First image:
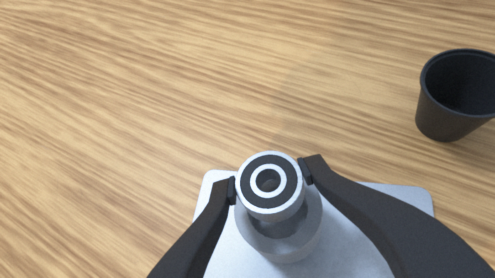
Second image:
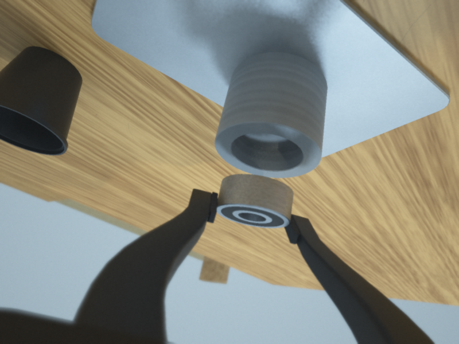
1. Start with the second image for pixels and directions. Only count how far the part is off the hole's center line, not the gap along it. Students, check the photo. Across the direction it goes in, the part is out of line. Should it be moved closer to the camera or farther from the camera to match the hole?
Closer
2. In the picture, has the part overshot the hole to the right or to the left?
It has overshot to the left.
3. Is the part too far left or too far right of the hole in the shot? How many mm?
Left, 1.2 mm
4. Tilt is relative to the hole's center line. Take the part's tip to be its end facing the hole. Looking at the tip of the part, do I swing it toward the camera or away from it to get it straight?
Away
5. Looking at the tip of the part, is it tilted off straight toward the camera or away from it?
Toward
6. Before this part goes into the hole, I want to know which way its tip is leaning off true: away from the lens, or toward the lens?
Toward the lens
